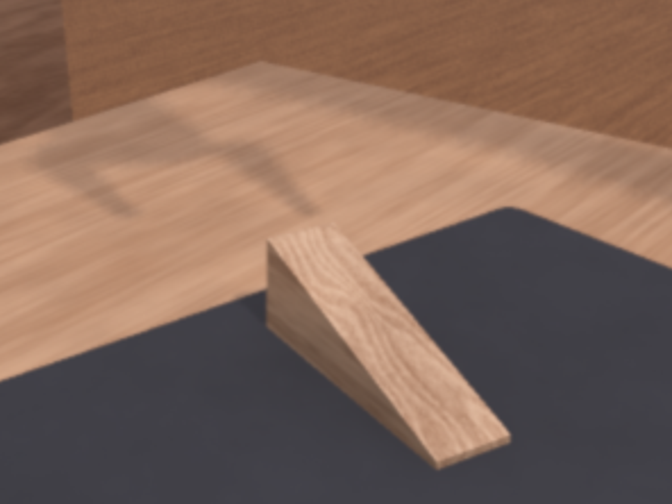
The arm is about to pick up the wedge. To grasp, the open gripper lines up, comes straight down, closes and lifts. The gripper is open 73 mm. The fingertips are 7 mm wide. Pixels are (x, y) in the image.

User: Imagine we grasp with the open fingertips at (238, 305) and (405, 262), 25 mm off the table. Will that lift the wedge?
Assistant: Yes
